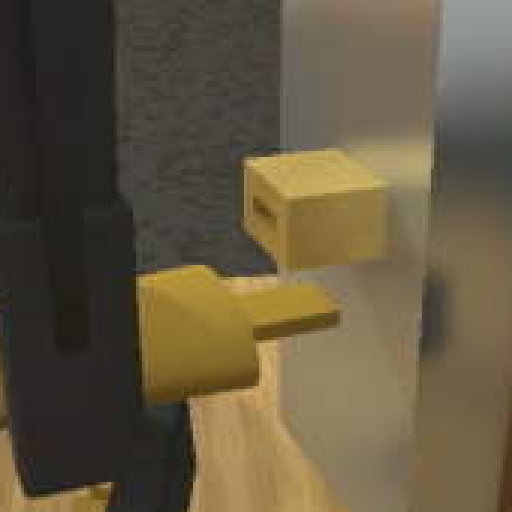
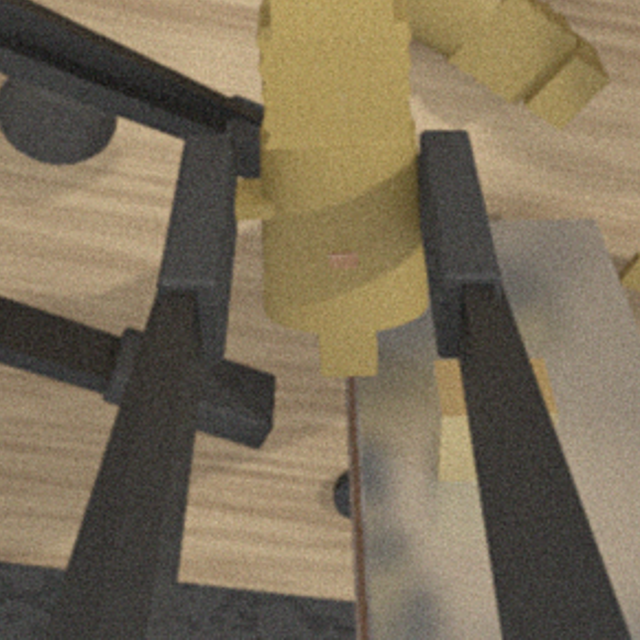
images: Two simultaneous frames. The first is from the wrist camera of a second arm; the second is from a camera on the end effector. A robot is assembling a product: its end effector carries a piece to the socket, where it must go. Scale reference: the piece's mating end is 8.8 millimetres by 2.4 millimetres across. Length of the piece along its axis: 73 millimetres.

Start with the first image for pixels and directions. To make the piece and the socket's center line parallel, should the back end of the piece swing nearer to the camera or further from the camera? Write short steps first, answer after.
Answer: If it were straight, the piece would be seen about 68° from end-on
It's seen about 66° from end-on
Its back end leans 68 - 66 = 2° nearer to the camera, so its tip points further from the camera
=> further
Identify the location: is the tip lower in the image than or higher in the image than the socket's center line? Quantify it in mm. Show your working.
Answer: Tip at (325, 303), socket at (264, 214)
Gap along the axis ≈ 0.3 mm
Pushed straight in, it lands at (327, 303)
Its miss has a component of 97.6 px toward the bottom of the picture
Scale that way ≈ 7.44 px/mm
Offset = 97.6 / 7.44 = 13.1 mm
=> 13.1 mm lower
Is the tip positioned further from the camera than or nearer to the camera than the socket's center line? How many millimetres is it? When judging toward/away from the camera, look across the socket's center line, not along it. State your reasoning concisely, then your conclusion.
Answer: The first image: tip at (325, 303), socket at (264, 214)
The second image: tip at (349, 370), socket at (494, 386)
Let g be the gap along the axis, d the offset away from the first image's camera, and s the offset downward in the first image
s ≈ 13.1 mm
In the first image it looks -6.0 mm out along the axis: 0.94 g + 0.33 d - 0.02 s = -6.0
In the second image it looks -22.4 mm across the axis (right is positive): 0.77 d - 0.64 s = -22.4
Solving: g = 0.3 mm, d = -18.2 mm
=> 18.2 mm nearer
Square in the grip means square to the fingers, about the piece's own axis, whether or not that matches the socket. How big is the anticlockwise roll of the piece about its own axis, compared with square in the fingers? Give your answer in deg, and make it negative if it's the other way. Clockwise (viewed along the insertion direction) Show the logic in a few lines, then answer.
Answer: Across its tip, its midline runs from (325, 311) to (325, 295)
Square in the fingers, that would run from (325, 311) to (325, 295)
So it's rolled about 0°
=> 0
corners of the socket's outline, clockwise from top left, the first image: (253, 194), (276, 216), (276, 234), (253, 211)
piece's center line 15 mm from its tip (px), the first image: (214, 324)
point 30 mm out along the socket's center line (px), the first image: (56, 246)
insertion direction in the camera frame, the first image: [0.89, -0.18, 0.41]
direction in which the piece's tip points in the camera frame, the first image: [0.88, -0.19, 0.44]
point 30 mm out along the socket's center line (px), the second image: (510, 234)
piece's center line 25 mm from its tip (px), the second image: (343, 248)
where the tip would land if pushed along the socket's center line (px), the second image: (349, 372)
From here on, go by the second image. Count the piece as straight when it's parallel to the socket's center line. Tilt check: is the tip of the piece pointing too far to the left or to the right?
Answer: right
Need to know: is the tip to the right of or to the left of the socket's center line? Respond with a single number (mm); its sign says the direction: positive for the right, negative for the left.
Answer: -22.4
